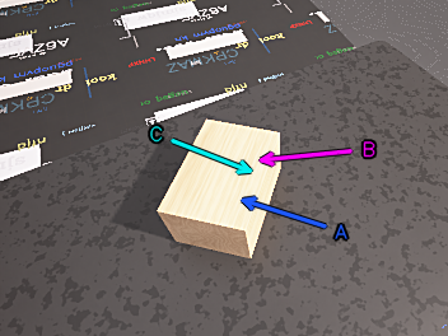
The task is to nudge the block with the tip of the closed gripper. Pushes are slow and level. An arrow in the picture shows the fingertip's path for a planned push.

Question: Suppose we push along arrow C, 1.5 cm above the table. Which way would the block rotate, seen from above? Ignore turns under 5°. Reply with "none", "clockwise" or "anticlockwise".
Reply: clockwise
